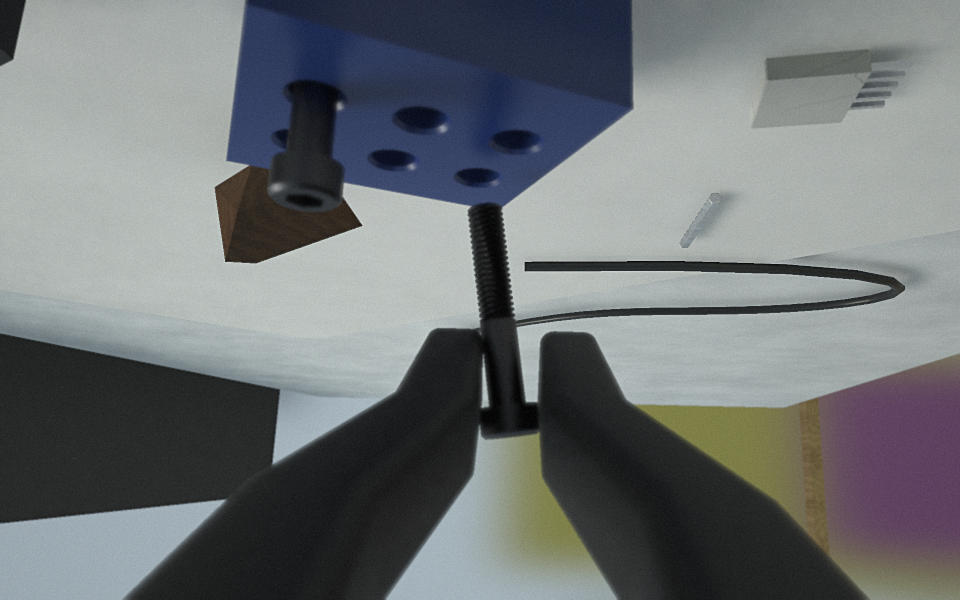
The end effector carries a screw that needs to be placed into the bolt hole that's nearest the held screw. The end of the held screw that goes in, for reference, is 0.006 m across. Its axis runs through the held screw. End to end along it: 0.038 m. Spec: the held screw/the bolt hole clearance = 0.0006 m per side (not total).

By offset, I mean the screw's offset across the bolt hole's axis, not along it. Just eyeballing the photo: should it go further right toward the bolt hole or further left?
It should go further left.
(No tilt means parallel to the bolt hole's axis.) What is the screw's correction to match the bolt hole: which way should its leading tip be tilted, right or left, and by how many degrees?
Right, 8 degrees
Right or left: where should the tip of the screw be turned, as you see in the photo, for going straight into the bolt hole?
right
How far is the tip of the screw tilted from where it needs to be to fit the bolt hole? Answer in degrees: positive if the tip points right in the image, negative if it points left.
-8°
